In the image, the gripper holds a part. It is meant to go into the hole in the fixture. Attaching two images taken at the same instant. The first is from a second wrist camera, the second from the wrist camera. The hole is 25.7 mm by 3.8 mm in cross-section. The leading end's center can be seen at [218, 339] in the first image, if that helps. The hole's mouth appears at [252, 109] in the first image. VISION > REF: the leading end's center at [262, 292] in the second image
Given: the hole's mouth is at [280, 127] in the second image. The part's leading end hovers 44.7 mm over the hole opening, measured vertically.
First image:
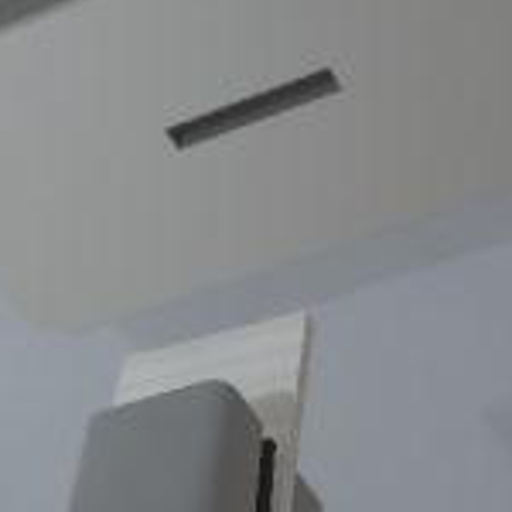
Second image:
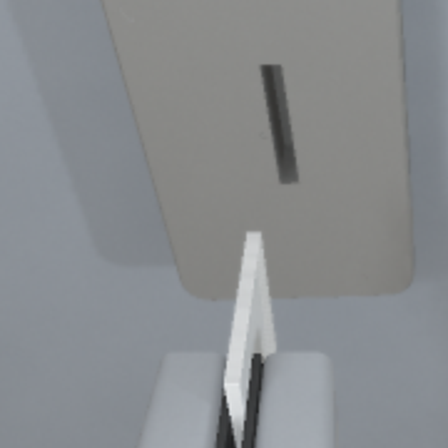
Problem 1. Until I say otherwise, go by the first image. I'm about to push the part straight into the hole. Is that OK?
Not yet. Turn the part 2° counterclockwise, as seen from its rear end. Then slide it straight in.

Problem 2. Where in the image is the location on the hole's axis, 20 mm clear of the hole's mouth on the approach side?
[237, 205]

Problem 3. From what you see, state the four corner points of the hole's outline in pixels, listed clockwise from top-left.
[164, 129], [329, 67], [342, 89], [179, 150]

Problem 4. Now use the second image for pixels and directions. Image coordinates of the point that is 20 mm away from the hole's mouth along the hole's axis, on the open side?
[272, 193]

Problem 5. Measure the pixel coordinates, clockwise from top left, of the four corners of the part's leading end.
[247, 232], [261, 232], [276, 346], [263, 346]

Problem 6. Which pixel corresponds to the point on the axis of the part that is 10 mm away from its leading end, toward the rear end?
[256, 335]

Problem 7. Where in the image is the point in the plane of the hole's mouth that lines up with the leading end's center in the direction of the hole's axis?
[282, 129]

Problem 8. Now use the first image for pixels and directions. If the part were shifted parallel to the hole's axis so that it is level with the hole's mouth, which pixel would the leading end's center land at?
[253, 107]
